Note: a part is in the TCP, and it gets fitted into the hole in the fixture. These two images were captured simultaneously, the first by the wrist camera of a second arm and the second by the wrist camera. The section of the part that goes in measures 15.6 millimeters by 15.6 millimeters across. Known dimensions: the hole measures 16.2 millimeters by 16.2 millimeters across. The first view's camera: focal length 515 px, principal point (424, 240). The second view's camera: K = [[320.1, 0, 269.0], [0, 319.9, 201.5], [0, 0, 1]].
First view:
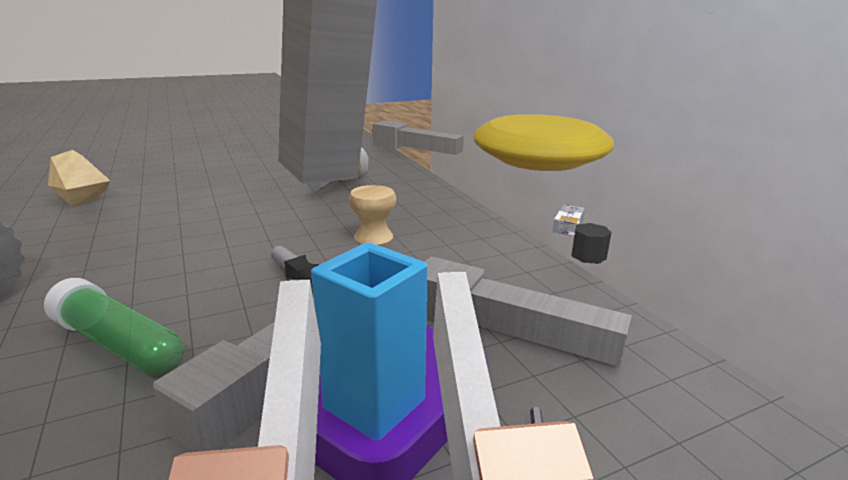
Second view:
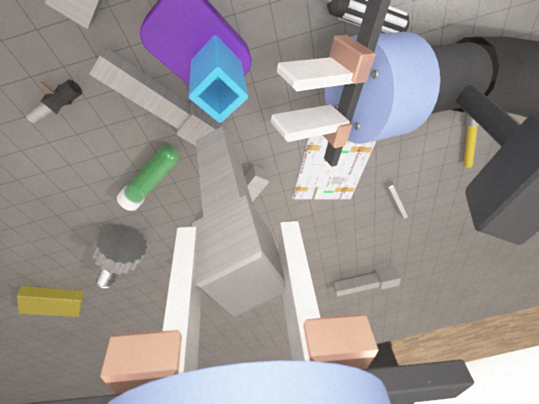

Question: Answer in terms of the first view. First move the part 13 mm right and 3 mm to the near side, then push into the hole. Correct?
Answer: No. Swing the part's back end 8° left and 4° to the far side, pivoting on its tip. Roll it 17° counterclockwise, as seen from its back end. Then make that move, and push it straight in.
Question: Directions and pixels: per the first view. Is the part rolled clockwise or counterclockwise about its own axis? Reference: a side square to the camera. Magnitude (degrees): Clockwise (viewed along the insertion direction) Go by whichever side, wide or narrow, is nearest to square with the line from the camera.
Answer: 27° counterclockwise
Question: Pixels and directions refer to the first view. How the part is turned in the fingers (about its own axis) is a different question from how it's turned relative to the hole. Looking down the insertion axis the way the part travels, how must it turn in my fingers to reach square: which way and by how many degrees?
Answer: Clockwise, 27 degrees
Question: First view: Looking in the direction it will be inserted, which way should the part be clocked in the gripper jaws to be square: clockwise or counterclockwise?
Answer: Clockwise
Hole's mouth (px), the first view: (370, 266)
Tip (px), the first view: (317, 169)
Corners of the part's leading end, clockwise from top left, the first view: (278, 161), (331, 157), (357, 178), (302, 183)
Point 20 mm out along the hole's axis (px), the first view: (367, 200)
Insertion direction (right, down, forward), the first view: [-0.02, 0.91, 0.42]
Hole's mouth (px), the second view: (218, 97)
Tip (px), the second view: (216, 145)
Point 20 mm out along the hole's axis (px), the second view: (220, 115)
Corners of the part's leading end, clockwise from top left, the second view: (195, 140), (221, 126), (236, 149), (211, 162)
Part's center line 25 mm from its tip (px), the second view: (221, 169)
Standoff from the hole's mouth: 28 mm
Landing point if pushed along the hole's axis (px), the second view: (215, 117)
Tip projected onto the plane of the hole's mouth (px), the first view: (324, 264)
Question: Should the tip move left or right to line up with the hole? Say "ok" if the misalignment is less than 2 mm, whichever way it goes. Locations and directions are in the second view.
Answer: Right
